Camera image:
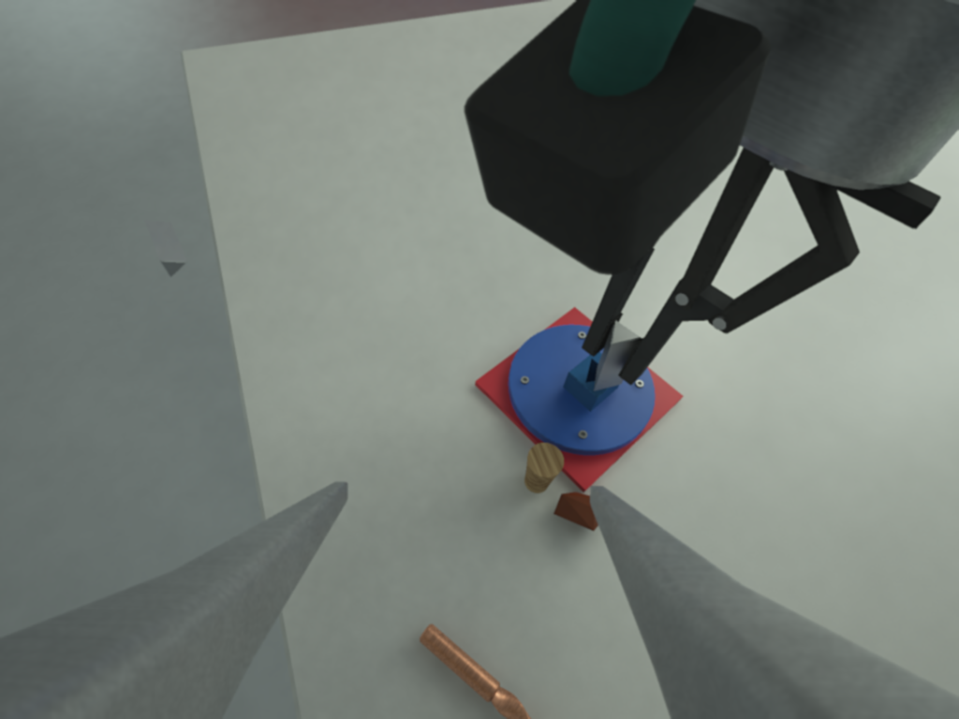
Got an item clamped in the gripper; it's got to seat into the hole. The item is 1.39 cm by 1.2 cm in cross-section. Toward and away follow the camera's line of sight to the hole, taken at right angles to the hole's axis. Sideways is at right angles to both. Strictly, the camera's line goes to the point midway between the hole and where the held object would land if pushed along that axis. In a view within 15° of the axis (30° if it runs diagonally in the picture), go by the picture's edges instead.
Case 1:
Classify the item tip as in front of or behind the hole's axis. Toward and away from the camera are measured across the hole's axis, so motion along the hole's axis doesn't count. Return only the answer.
In front
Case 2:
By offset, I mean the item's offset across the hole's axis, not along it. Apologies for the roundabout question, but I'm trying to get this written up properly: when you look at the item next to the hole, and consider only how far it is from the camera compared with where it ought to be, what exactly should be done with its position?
Move it farther from the camera
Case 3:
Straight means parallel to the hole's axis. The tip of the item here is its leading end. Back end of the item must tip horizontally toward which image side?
Right
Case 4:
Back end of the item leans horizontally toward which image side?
Left
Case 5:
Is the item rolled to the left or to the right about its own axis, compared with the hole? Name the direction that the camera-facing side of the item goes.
Right
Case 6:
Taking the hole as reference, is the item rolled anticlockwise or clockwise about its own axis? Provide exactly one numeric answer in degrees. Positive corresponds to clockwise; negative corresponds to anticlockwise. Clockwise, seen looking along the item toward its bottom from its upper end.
-4
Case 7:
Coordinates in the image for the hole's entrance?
[597, 372]
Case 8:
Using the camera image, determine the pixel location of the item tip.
[603, 381]
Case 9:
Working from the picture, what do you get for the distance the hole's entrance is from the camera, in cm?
25.8 cm
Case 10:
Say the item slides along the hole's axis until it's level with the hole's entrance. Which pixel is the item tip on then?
[602, 383]
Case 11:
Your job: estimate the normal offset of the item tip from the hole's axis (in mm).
6.4
